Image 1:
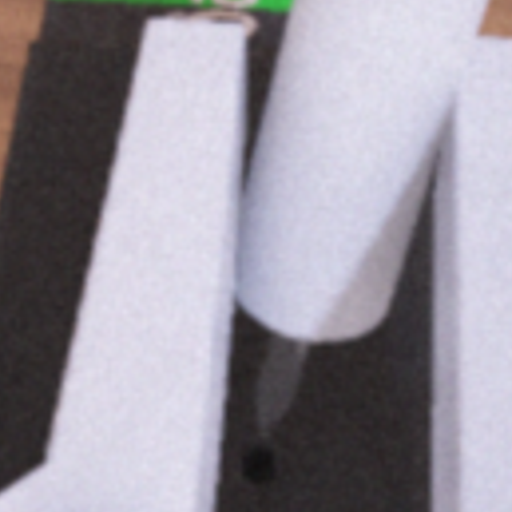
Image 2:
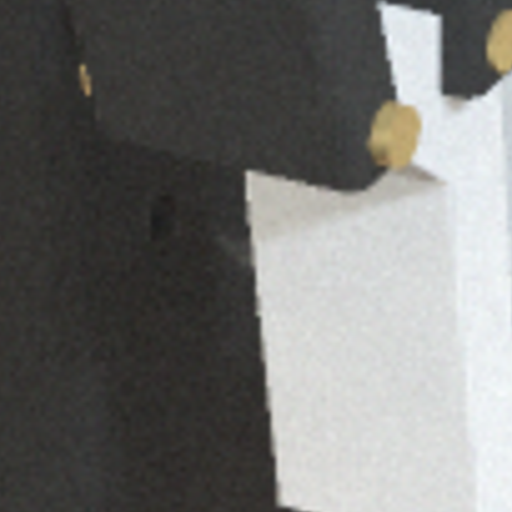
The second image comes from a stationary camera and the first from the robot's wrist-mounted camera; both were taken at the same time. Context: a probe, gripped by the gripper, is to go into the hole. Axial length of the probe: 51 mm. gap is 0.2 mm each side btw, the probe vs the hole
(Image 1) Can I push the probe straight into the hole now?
No. Swing the probe's tail end 11.1° left and 14.5° towards the camera, pivoting on its tip. Then slide it straight in.
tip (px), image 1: (262, 435)
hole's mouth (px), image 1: (260, 464)
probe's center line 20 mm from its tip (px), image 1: (324, 224)
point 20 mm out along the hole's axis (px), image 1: (263, 311)
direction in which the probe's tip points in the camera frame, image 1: [-0.21, 0.82, 0.52]
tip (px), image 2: (209, 229)
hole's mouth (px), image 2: (162, 217)
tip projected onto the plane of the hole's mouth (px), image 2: (162, 218)
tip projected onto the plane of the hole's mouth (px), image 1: (262, 463)
